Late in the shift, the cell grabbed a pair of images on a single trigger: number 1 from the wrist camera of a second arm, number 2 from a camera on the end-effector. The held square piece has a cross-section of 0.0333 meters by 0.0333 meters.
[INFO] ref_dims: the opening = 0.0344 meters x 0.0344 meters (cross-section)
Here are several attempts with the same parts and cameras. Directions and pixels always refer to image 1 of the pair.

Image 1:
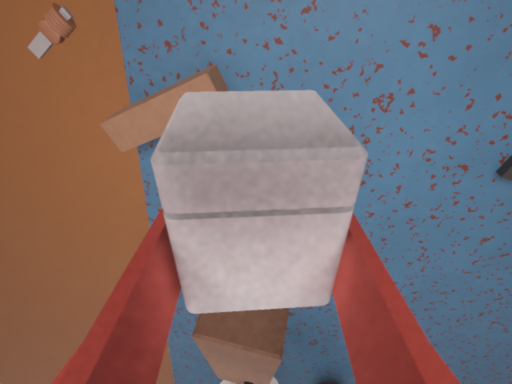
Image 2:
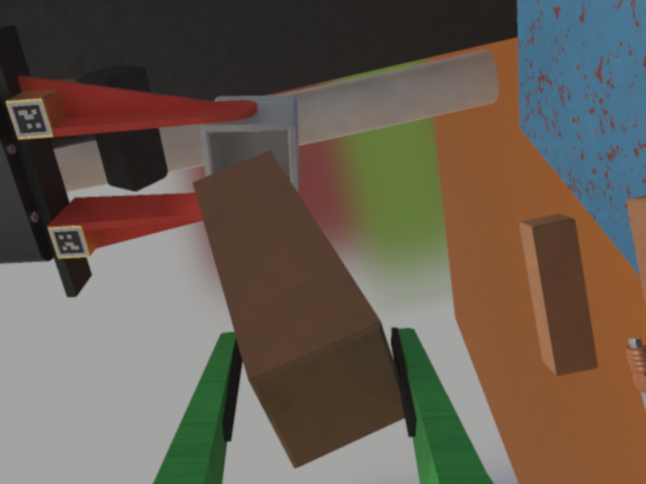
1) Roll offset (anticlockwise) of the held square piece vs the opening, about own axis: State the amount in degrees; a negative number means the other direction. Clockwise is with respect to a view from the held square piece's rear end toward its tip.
16.8
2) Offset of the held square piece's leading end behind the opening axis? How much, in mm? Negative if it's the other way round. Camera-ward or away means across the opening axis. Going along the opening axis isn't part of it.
-0.2
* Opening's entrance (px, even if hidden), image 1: (254, 253)
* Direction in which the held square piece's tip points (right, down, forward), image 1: [0.02, -0.64, -0.77]

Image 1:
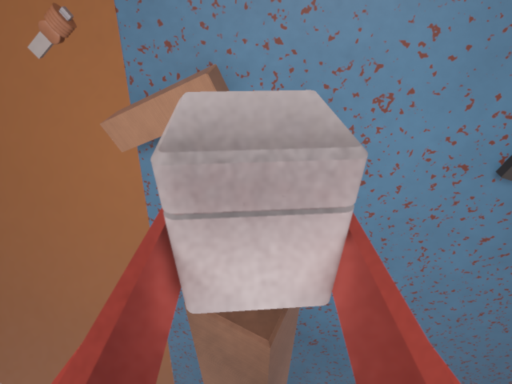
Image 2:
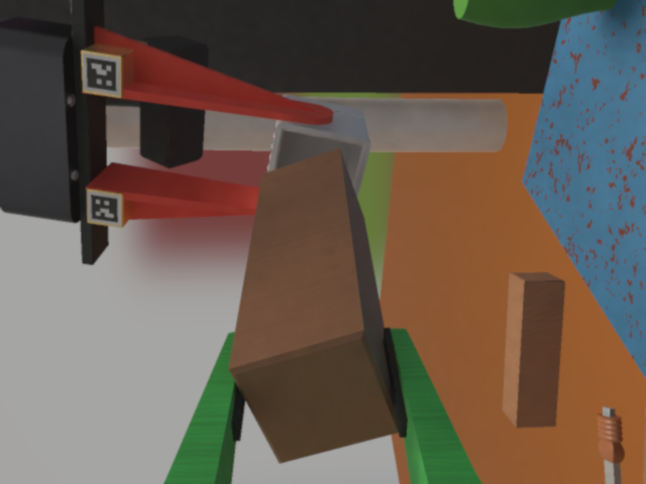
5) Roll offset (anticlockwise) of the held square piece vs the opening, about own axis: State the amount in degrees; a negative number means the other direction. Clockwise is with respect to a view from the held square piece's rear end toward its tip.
31.4
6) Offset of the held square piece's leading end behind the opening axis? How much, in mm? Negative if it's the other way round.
-0.1
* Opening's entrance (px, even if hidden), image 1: (254, 253)
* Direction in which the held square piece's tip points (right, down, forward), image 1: [0.01, -0.81, -0.58]

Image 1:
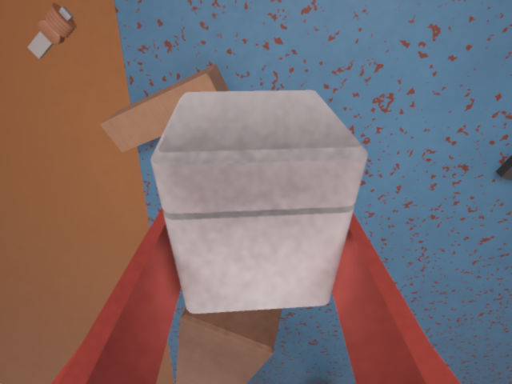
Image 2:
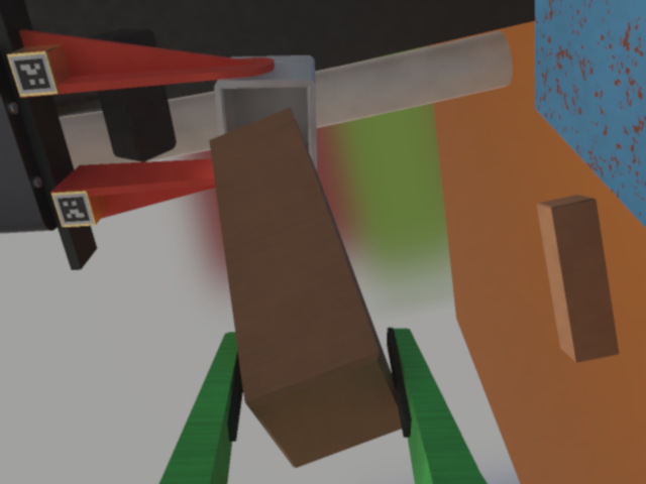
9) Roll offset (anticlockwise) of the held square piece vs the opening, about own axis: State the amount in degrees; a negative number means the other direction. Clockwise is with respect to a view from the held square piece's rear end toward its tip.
18.8
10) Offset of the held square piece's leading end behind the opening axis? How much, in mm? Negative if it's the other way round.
-0.1
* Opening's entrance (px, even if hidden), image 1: (254, 253)
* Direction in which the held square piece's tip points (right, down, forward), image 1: [0.21, -0.69, -0.69]
